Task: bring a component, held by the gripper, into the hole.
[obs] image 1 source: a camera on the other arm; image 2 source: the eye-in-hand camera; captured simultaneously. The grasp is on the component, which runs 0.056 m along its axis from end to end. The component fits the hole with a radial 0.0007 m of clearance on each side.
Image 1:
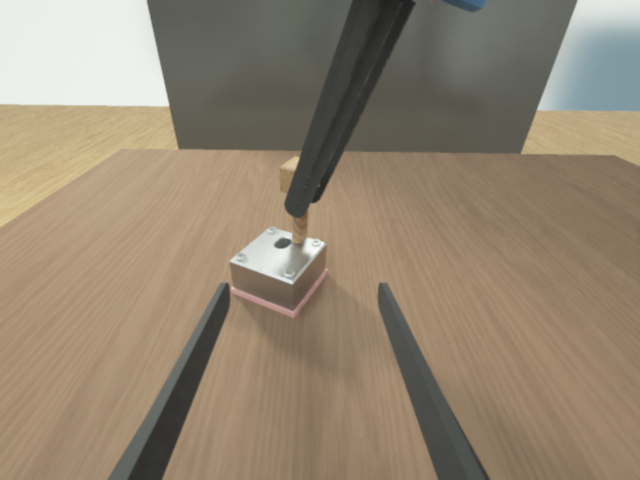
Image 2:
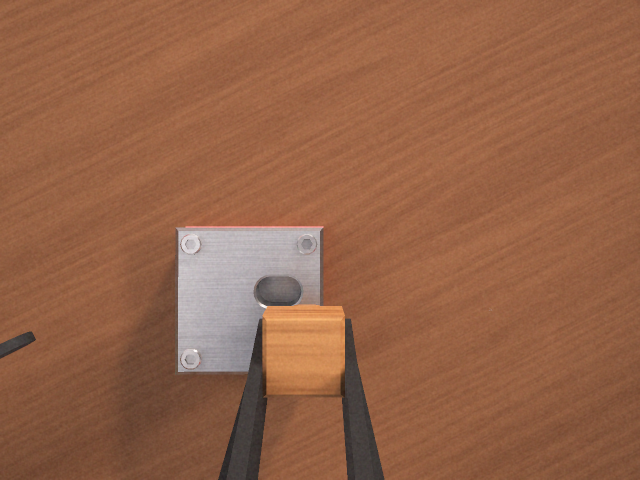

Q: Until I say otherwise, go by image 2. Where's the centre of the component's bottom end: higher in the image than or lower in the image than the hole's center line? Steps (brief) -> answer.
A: Tip at [306, 317], hole at [278, 291]
Gap along the axis ≈ 1.3 mm
Pushed straight in, it lands at [306, 317]
Its miss has a component of 25.5 px down in the image
Scale that way ≈ 3.1 px/mm
Offset = 25.5 / 3.1 = 8.2 mm
Final answer: Lower

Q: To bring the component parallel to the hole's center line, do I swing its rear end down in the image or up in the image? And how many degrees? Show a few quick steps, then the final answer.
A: Tip at [306, 317]
50 mm back along its center line: [304, 352]
If it were straight, that would be at [310, 344]
The difference has a component of 7.8 px down in the image
At about 4.26 px/mm, that's 7.8 / 4.26 = 1.8 mm
Its rear end leans asin(1.8 / 50) = 2° that way, so its tip points up in the image
Final answer: Up, 2°
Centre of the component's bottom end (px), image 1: [299, 237]
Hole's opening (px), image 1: [283, 242]
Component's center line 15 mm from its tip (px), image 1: [299, 220]
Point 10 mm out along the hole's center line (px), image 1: [282, 230]
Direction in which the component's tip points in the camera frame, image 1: [-0.03, 0.81, 0.59]
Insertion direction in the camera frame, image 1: [-0.01, 0.84, 0.55]
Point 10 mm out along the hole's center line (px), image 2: [277, 294]
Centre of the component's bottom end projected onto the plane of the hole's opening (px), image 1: [299, 239]
